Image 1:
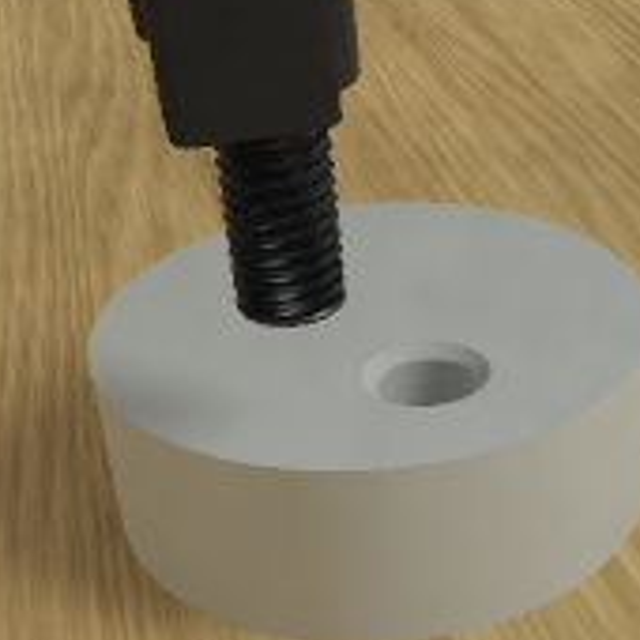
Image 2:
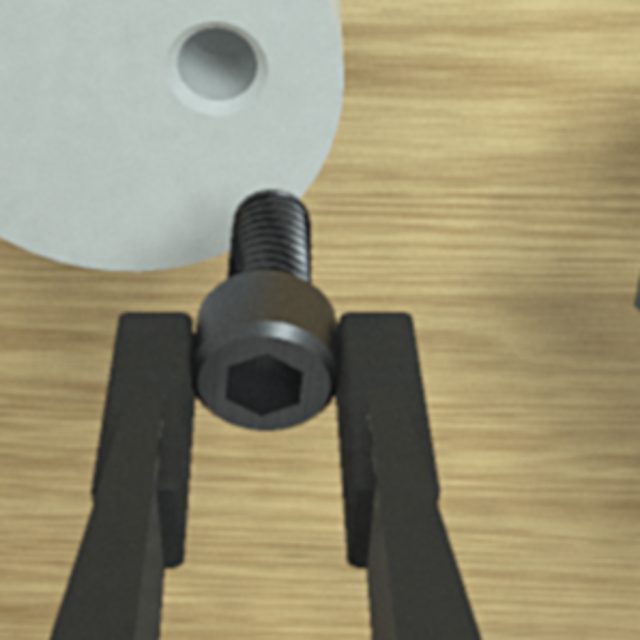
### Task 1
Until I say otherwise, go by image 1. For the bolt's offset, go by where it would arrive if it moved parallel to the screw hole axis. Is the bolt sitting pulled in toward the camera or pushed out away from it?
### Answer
Pulled in toward the camera, 12 mm.
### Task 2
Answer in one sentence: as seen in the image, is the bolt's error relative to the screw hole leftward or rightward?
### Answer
Its error is leftward.
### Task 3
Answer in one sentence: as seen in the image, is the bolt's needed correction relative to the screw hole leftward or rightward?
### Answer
Its needed correction is rightward.
